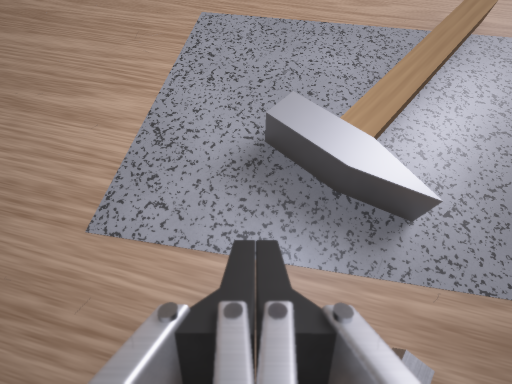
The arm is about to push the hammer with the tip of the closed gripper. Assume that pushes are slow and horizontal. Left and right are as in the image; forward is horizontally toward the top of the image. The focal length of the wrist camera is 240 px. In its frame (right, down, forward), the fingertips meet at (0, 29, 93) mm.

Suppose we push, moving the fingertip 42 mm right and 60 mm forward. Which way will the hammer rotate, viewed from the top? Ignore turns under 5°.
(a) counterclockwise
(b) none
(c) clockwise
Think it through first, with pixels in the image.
The push goes from (255, 266) to (338, 145).
In the image, it goes mostly up.
The center of mass is at (346, 134). Projected to the push's height, it's at (348, 130).
The push's line passes through the center of mass.
Pushing up, through the center of mass, slides it with almost no turn.
Answer: b

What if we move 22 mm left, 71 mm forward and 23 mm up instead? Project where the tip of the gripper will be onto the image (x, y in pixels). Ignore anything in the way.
(206, 92)

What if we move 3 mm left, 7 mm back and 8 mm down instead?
(248, 287)
